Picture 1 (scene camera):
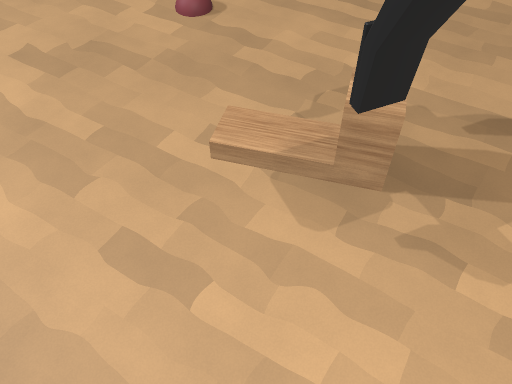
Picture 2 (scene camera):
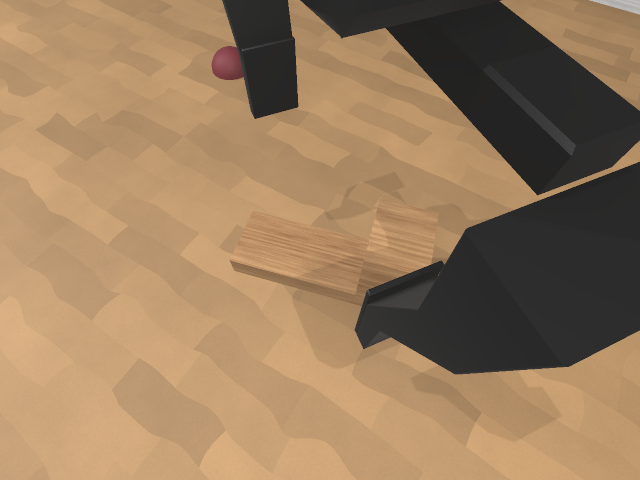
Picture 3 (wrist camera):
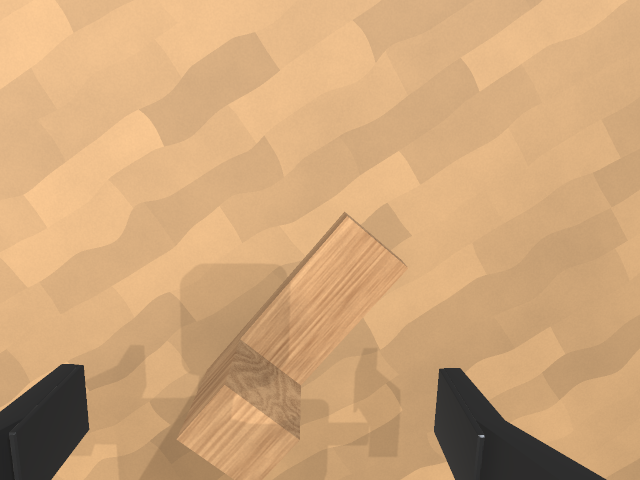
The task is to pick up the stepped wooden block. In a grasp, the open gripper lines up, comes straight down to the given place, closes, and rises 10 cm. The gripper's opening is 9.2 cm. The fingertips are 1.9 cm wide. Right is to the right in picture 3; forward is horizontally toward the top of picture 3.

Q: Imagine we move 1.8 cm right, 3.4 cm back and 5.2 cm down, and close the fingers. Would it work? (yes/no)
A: no
